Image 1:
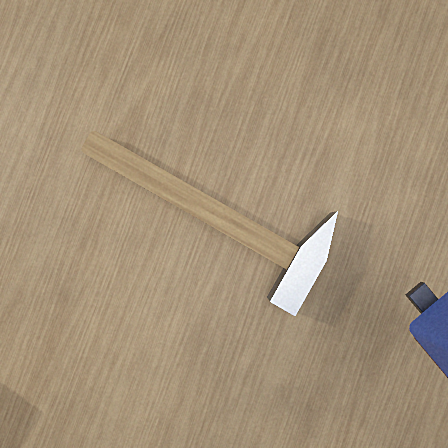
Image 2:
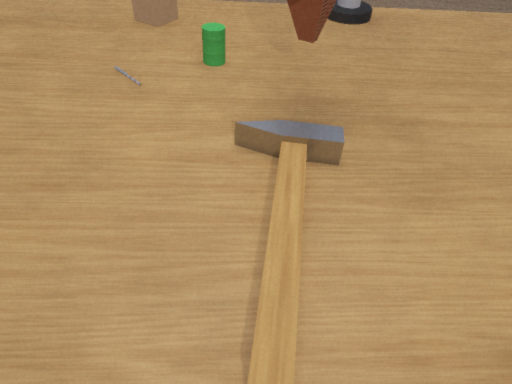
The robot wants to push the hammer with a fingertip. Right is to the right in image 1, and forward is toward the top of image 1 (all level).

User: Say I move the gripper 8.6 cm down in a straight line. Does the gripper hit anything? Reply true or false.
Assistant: true
